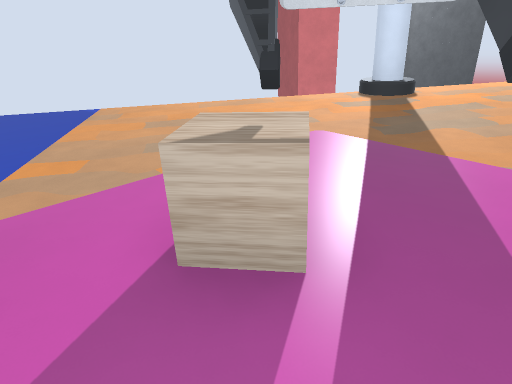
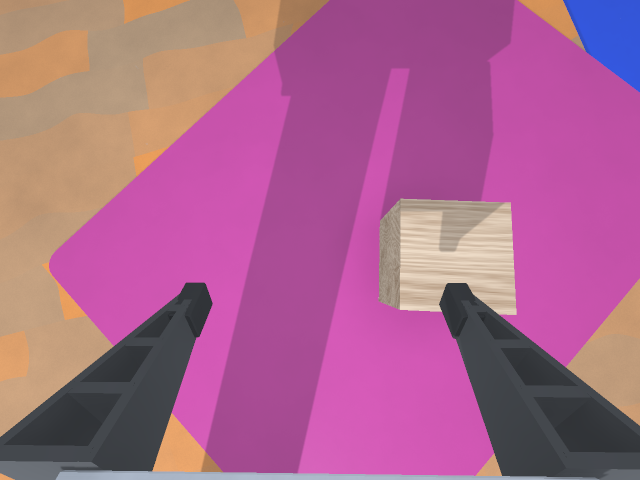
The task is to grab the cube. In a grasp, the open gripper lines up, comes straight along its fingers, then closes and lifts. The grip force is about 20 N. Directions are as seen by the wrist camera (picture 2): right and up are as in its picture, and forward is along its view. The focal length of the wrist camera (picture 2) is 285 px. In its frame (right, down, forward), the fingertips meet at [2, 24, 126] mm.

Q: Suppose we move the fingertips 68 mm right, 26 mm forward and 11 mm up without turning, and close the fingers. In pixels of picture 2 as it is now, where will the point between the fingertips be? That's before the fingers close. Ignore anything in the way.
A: [450, 263]

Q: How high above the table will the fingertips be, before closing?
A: 48 mm

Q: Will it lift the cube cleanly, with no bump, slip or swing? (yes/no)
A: yes

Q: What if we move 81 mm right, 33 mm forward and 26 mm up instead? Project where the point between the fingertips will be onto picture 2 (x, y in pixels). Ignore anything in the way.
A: [468, 235]

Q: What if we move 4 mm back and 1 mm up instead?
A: [325, 293]

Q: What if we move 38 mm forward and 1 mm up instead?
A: [323, 279]

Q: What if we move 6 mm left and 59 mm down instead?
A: [312, 426]
